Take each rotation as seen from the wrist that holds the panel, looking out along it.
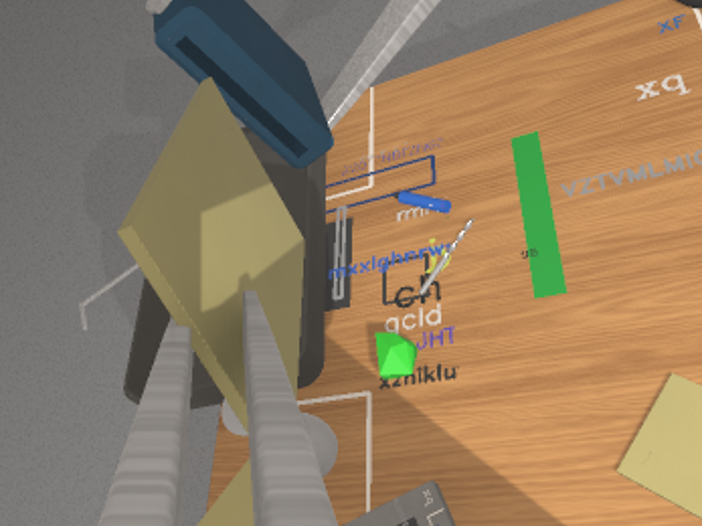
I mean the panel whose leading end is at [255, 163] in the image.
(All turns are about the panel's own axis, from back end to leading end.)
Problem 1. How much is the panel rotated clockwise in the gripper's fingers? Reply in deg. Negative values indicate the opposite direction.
-30
